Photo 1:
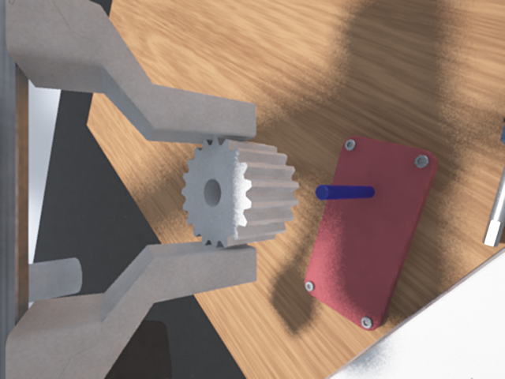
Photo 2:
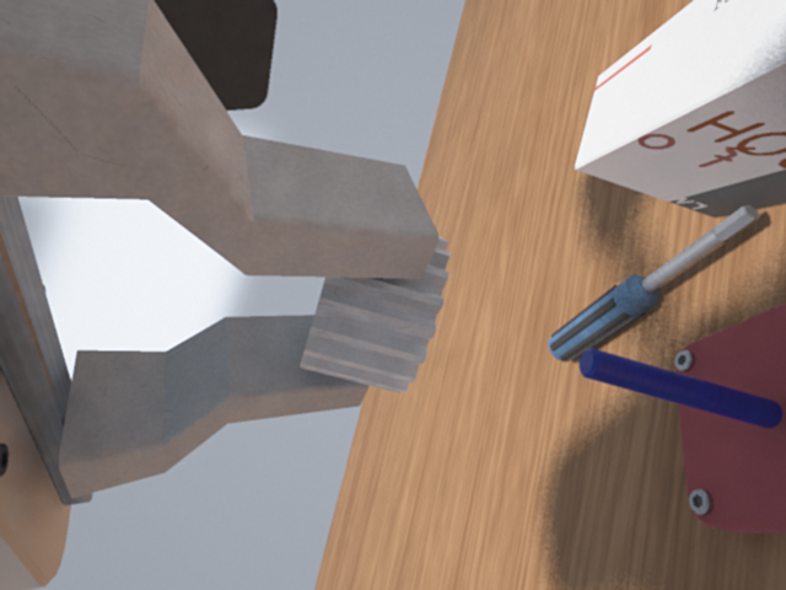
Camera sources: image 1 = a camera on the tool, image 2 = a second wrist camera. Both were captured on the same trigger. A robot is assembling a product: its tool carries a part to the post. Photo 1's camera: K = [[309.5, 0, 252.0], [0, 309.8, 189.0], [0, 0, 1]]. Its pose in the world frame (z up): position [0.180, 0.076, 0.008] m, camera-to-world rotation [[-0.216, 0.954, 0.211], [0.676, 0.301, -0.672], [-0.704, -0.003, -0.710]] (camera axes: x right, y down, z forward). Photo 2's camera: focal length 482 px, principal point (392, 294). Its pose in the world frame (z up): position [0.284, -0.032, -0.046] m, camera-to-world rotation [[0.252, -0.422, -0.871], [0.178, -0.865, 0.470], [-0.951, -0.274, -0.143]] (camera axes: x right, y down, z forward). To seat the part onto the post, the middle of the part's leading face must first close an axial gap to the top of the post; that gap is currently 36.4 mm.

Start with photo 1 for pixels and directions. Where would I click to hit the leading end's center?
(260, 192)
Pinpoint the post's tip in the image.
(320, 192)
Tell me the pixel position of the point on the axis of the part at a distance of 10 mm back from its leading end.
(237, 192)
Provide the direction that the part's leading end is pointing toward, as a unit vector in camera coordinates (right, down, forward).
[0.70, 0.00, 0.71]
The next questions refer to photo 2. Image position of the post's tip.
(585, 362)
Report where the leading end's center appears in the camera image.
(420, 314)
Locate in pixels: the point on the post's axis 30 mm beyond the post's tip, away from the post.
(450, 323)
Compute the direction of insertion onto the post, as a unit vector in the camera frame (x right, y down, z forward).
[0.95, 0.27, 0.14]
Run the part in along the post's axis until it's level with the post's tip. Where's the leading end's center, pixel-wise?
(585, 361)
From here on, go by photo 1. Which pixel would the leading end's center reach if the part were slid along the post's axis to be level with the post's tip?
(321, 192)
